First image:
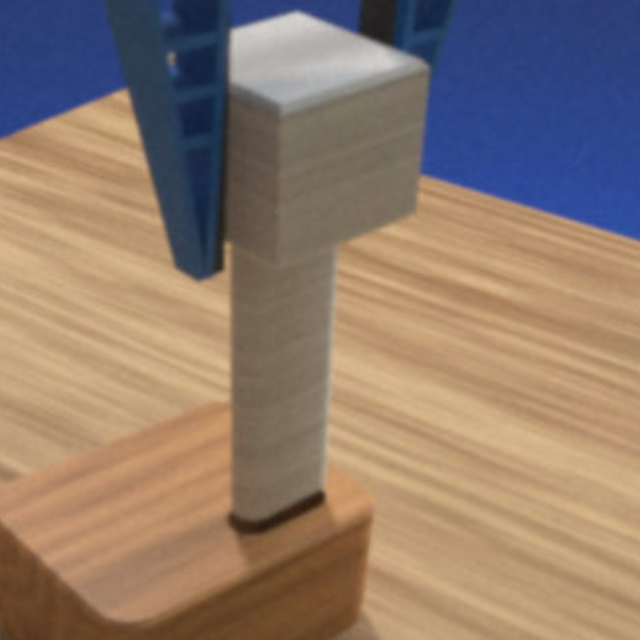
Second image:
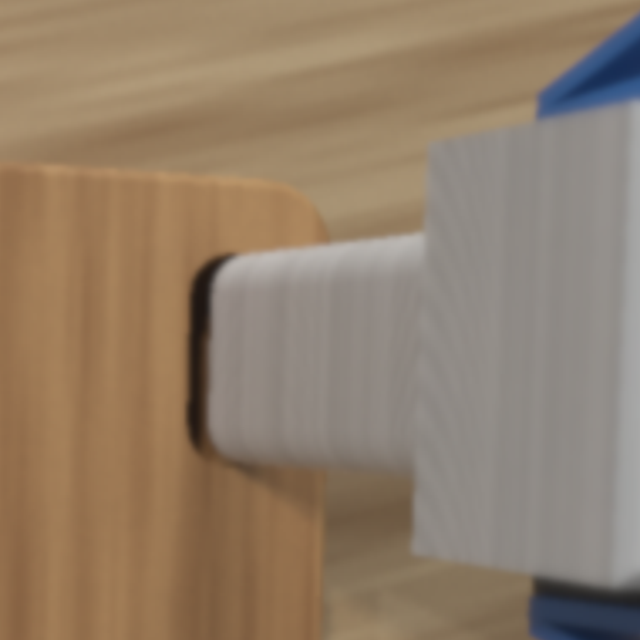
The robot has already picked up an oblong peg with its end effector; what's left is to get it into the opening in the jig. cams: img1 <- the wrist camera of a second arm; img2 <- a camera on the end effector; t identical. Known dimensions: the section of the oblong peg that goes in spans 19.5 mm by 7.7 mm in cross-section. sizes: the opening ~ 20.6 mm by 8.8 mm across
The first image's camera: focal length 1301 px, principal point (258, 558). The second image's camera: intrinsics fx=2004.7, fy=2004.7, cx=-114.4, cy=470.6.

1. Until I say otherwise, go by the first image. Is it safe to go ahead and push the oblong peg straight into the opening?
Yes. It's lined up and straight, so slide it straight in.
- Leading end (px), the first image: (279, 492)
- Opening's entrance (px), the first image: (277, 507)
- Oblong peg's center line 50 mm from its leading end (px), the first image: (285, 229)
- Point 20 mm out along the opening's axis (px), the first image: (282, 412)
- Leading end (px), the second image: (248, 358)
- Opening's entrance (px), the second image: (229, 360)
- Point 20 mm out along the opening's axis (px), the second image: (331, 350)
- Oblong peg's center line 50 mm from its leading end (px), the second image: (566, 355)
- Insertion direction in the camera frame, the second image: [-0.28, -0.01, 0.96]
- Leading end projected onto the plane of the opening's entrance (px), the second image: (232, 360)
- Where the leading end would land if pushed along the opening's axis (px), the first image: (278, 508)
